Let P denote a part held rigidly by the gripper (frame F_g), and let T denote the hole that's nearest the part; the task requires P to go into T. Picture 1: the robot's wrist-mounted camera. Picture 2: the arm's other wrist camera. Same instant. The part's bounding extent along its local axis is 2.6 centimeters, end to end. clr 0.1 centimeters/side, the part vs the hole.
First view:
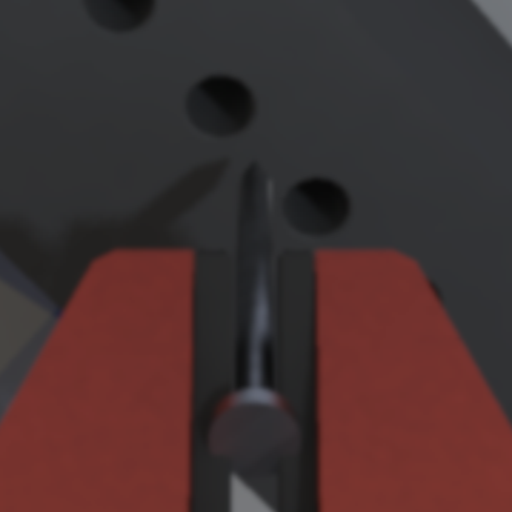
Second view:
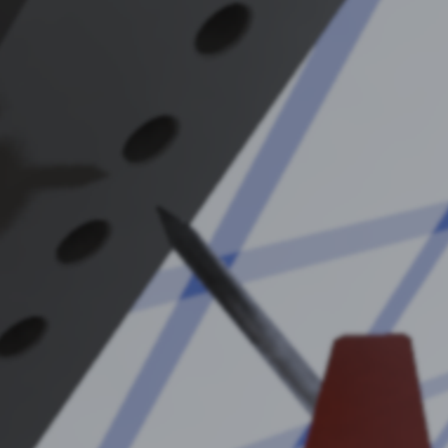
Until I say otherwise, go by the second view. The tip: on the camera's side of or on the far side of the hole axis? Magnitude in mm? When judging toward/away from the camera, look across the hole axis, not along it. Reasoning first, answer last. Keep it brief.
The second view: tip at (157, 207), hole at (150, 141)
The first view: tip at (254, 162), hole at (219, 108)
Let g be the gap along the axis, d the offset away from the second view's camera, and s the offset to the right in the second view
s ≈ -2.2 mm
In the second view it looks 3.2 mm out along the axis: 0.86 g + 0.51 d + 0.01 s = 3.2
In the first view it looks 2.0 mm across the axis (right is positive): 0.98 d - 0.2 s = 2.0
Solving: g = 2.8 mm, d = 1.6 mm
=> far side, 1.6 mm
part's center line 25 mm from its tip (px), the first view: (254, 424)
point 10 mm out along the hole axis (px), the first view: (216, 193)
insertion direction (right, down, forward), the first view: [0.00, -0.47, 0.88]
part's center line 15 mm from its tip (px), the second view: (307, 387)
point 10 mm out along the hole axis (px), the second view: (249, 257)
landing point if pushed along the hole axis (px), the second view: (131, 175)
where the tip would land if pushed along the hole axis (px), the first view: (254, 138)
